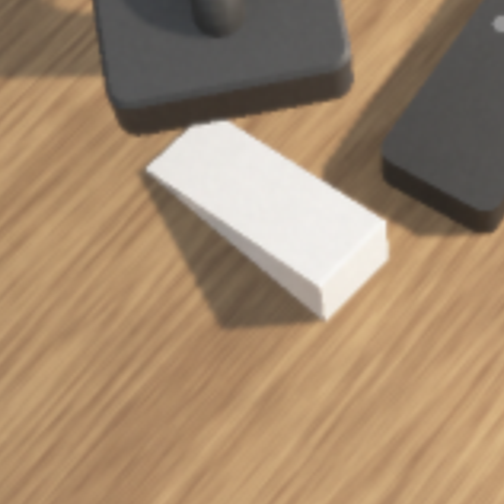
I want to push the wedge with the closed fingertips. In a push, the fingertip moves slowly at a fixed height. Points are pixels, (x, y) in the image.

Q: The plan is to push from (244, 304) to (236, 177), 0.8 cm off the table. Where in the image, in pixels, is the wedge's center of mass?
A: (288, 222)

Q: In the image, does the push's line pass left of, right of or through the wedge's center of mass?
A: Left of it

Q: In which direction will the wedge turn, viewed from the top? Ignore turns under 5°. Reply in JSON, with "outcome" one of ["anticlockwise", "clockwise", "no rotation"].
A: {"outcome": "clockwise"}
